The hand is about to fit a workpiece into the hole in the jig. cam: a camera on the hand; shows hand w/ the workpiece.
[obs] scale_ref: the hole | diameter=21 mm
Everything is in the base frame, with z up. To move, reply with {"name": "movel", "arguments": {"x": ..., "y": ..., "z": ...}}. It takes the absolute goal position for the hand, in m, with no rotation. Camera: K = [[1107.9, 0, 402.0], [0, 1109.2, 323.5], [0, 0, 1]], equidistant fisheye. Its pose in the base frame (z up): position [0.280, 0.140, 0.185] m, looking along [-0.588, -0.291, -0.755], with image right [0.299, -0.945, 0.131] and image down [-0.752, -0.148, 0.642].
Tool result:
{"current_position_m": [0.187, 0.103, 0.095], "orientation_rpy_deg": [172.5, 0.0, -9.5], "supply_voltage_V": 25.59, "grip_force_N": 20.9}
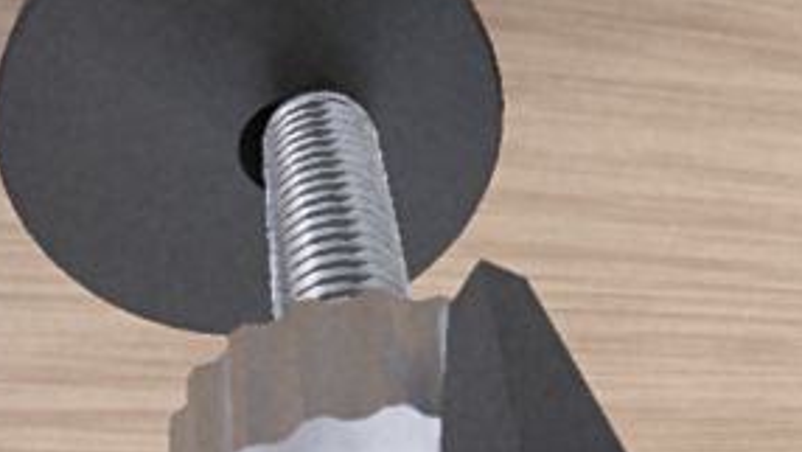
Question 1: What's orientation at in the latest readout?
[172.5, 0.0, -9.5]
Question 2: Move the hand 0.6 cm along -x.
{"name": "movel", "arguments": {"x": 0.181, "y": 0.103, "z": 0.095}}
